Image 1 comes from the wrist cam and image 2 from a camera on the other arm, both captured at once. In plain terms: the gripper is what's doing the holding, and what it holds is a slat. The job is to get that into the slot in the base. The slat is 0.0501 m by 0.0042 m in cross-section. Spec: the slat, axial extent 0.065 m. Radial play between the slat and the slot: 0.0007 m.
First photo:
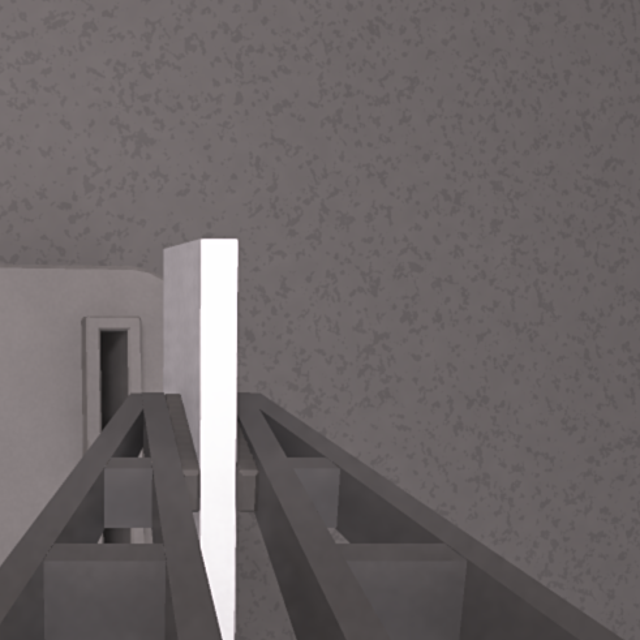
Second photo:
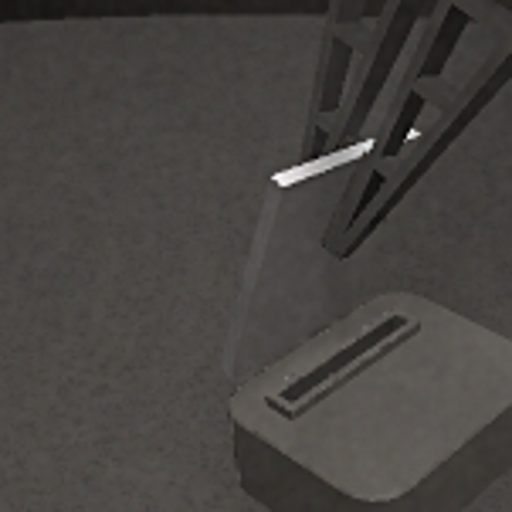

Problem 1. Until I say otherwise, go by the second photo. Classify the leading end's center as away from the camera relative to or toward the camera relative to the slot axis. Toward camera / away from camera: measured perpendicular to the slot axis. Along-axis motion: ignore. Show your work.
The second photo: leading end at (289, 337), slot at (346, 355)
The first photo: leading end at (174, 384), slot at (116, 463)
Let g be the gap along the axis, d the offset away from the second photo's camera, and s the offset to the right in the second photo
s ≈ -16.4 mm
In the second photo it looks 5.5 mm out along the axis: 0.79 g + 0.62 d + 0.02 s = 5.5
In the first photo it looks 5.9 mm out along the axis: 0.32 g + 0.86 d - 0.4 s = 5.9
Solving: g = 11.3 mm, d = -5.0 mm
Final answer: Toward
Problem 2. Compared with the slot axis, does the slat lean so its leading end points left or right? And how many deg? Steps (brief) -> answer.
Leading end at (289, 337)
50 mm back along its center line: (334, 200)
If it were straight, that would be at (278, 182)
The difference has a component of 55.3 px right
At about 3.95 px/mm, that's 55.3 / 3.95 = 14.0 mm
Its rear end leans asin(14.0 / 50) = 16° that way, so its leading end points left
Final answer: Left, 16 degrees
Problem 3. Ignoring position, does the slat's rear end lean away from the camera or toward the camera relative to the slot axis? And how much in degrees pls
Toward, 8 degrees
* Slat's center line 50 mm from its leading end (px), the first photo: (203, 433)
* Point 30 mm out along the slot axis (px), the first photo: (172, 481)
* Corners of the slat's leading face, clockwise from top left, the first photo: (163, 248), (186, 248), (185, 517), (162, 517)
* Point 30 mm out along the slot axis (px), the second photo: (344, 270)
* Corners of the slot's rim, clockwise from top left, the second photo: (277, 393), (395, 313), (409, 320), (291, 401)
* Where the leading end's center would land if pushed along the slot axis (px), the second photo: (291, 368)
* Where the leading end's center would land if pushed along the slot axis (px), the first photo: (153, 383)
